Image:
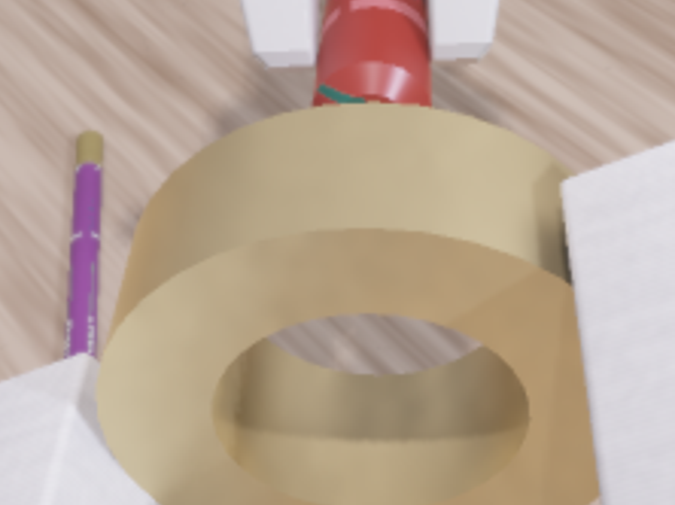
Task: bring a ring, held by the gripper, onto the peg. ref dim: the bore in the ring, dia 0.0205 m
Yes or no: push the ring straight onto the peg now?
No. Swing the ring's rear end 5° to the near side, pivoting on its leading end. Then push it straight on.
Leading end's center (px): (376, 284)
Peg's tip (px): (370, 125)
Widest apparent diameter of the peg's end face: 76 px
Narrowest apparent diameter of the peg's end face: 61 px
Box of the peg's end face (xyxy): [332, 94, 408, 155]
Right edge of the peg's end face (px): (409, 127)
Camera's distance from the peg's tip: 11.0 cm
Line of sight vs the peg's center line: 37°
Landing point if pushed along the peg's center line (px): (383, 103)
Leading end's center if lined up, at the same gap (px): (360, 309)
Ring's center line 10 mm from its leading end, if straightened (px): (372, 398)
